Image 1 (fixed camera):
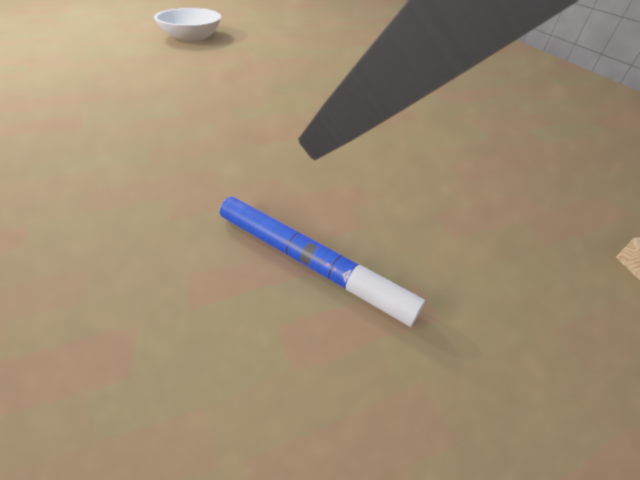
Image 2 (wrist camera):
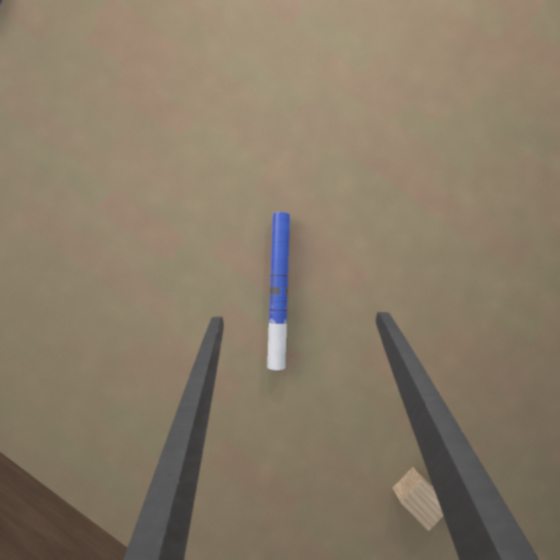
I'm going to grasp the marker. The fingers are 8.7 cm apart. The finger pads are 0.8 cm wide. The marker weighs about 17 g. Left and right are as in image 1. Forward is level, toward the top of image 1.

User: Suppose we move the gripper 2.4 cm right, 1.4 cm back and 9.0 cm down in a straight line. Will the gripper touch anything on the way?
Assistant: No
